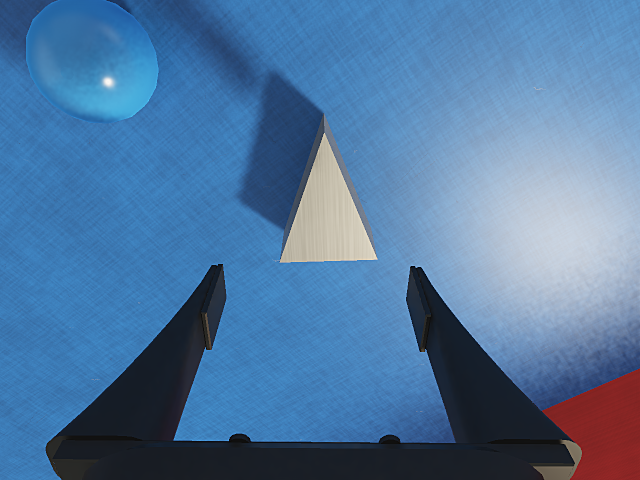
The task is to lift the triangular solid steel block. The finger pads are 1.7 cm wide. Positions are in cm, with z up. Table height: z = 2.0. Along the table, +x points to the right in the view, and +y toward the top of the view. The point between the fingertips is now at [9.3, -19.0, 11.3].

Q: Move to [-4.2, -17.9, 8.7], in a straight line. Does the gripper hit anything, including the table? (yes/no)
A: no

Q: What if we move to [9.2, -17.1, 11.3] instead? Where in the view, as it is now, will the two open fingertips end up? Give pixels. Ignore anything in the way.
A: [218, 239] and [411, 241]

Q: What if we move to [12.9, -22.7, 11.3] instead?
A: [315, 349] and [481, 351]
